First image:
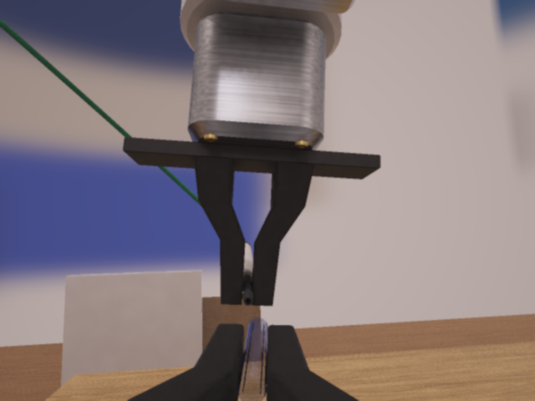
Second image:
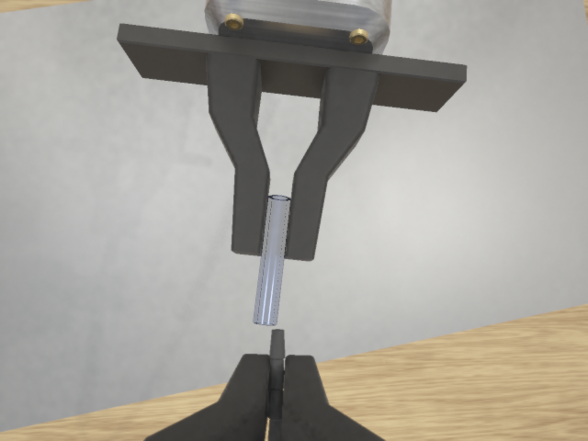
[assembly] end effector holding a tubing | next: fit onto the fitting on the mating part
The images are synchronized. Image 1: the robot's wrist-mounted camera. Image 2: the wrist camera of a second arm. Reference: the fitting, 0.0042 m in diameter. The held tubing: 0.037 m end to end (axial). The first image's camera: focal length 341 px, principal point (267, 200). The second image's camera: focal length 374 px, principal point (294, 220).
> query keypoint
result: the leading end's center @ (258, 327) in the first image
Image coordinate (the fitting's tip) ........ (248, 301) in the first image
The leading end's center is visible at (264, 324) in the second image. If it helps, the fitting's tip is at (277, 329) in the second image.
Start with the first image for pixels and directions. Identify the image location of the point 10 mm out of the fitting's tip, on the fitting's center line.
(248, 311)
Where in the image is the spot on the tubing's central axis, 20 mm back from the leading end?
(255, 355)
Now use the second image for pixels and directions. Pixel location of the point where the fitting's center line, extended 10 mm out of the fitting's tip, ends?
(278, 291)
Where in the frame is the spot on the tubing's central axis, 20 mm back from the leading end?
(273, 254)
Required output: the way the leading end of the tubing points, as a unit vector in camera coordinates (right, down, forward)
[-0.11, 0.98, -0.17]
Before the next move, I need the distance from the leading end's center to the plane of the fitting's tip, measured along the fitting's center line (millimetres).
0.4
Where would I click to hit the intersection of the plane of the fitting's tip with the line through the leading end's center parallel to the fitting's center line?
(264, 325)
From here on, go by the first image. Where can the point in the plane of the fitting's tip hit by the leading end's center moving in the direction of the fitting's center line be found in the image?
(258, 326)
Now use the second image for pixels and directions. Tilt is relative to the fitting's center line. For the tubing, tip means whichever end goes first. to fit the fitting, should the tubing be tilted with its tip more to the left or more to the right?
right
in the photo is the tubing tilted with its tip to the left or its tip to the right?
left
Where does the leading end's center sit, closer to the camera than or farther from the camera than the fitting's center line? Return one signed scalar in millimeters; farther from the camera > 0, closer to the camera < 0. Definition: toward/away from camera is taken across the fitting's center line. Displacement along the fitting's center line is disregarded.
9.1
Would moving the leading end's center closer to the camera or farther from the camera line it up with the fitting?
closer
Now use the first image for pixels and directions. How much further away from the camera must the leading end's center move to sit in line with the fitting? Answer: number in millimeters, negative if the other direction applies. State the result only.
-9.5
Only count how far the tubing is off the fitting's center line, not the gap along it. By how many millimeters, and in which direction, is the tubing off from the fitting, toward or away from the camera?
9.5 mm away from the camera
